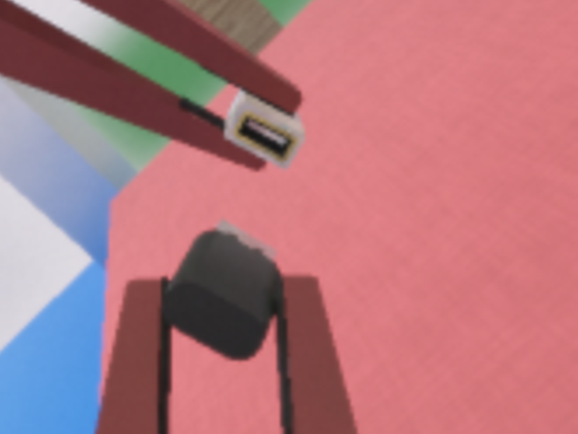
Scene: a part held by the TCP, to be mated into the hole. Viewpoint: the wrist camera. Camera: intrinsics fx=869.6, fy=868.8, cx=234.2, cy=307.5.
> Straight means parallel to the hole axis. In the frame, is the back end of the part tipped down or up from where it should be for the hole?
up
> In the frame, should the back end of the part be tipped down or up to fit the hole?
down
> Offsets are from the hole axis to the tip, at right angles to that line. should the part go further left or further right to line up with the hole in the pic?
further right
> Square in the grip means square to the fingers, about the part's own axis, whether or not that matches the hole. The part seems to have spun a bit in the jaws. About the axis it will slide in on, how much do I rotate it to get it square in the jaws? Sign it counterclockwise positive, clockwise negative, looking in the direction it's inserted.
30°
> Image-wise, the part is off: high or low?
Low
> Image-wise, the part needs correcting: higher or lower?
Higher
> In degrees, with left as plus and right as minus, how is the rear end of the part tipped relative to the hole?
+6°
